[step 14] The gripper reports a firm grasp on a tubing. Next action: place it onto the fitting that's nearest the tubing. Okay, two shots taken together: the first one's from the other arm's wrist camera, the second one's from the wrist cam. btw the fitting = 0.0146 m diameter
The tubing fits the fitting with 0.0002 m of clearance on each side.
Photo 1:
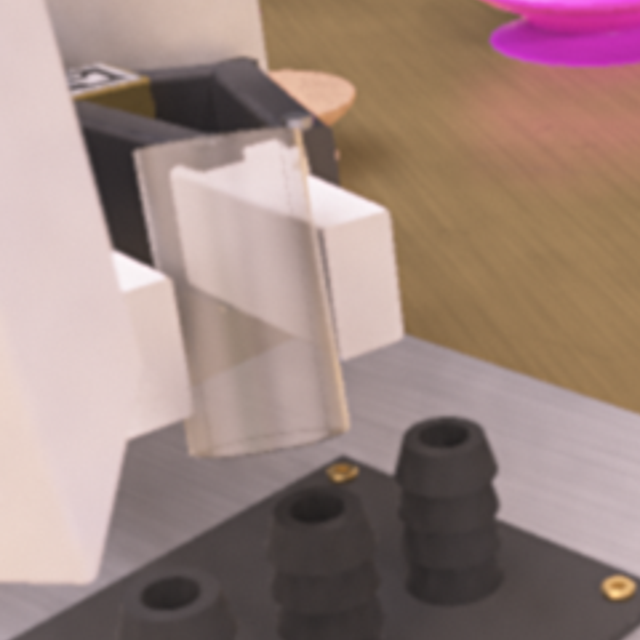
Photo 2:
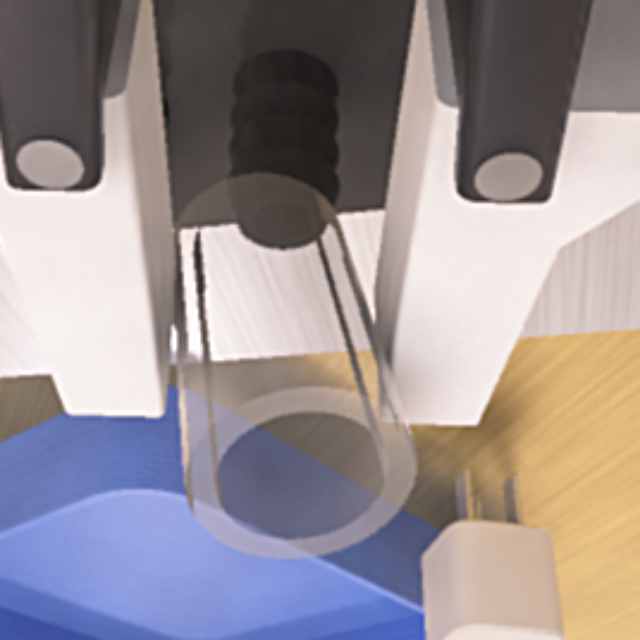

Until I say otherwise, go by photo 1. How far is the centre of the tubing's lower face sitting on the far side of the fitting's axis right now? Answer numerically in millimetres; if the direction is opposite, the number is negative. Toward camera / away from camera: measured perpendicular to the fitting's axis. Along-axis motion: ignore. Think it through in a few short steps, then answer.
Photo 1: leading end at (270, 442), fitting at (317, 508)
Photo 2: leading end at (257, 250), fitting at (282, 221)
Let g be the gap along the axis, d the offset away from photo 1's camera, and s the offset to the right in photo 1
s ≈ -4.8 mm
In photo 1 it looks 8.9 mm out along the axis: 0.86 g + 0.51 d + 0.01 s = 8.9
In photo 2 it looks 3.4 mm out along the axis: 0.76 g - 0.56 d + 0.32 s = 3.4
Solving: g = 8.7 mm, d = 2.9 mm
So: 2.9
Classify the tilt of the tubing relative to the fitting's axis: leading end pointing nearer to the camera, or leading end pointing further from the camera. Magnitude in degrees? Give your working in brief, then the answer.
If it were straight, the tubing would be seen about 62° from end-on
It's seen about 83° from end-on
Its rear end leans 83 - 62 = 21° further from the camera, so its leading end points nearer to the camera
So: 21° nearer
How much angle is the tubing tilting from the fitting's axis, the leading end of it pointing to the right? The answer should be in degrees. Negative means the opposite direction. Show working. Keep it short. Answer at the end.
Leading end at (270, 442)
30 mm back along its center line: (228, 204)
If it were straight, that would be at (242, 218)
The difference has a component of 13.9 px to the left
At about 8.43 px/mm, that's 13.9 / 8.43 = 1.6 mm
Its rear end leans asin(1.6 / 30) = 3° that way, so its leading end points to the right
So: 3
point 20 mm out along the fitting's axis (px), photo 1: (301, 368)
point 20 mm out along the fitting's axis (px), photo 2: (278, 357)
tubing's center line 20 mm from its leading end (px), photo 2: (277, 354)
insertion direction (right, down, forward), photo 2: [0.03, -0.83, 0.55]
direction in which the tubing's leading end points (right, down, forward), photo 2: [-0.11, -0.58, 0.80]
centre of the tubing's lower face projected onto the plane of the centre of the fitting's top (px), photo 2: (259, 194)
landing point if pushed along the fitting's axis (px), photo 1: (278, 501)
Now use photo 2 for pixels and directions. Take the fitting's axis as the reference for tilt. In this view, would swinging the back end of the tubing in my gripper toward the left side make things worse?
No
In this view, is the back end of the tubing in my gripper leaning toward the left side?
No
